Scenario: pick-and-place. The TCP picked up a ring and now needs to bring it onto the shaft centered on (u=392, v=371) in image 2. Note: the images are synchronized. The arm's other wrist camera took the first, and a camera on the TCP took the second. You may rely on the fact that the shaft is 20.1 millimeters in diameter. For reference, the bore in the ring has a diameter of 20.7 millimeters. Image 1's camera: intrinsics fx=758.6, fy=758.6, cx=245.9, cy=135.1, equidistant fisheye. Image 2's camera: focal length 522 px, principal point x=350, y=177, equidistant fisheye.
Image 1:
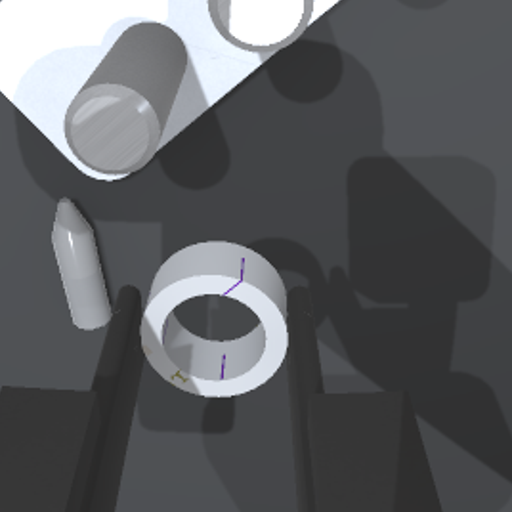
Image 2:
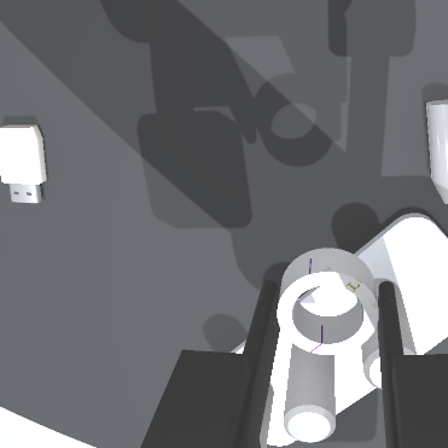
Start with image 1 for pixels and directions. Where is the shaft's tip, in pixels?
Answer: x=109, y=134

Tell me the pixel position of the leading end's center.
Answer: x=218, y=301

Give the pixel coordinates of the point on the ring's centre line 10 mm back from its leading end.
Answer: x=215, y=326

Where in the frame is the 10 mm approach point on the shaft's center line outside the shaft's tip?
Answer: x=99, y=154

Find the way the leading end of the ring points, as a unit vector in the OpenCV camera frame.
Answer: [0.03, -0.31, 0.95]

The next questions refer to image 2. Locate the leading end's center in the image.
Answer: x=328, y=289

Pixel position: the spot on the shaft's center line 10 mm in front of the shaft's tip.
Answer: x=395, y=389

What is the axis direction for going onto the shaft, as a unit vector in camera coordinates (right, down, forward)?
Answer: [-0.03, -0.27, 0.96]

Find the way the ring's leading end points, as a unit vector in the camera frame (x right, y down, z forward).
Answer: [-0.03, -0.33, 0.94]

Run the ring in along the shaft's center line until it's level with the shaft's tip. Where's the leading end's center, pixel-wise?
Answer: x=328, y=282

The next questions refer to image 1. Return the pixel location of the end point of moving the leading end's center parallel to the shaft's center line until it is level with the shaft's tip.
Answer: x=219, y=289

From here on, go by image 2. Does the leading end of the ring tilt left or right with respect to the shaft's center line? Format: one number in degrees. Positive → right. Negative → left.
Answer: 0

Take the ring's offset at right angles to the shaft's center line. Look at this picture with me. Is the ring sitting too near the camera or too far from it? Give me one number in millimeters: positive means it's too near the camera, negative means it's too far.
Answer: +38 mm
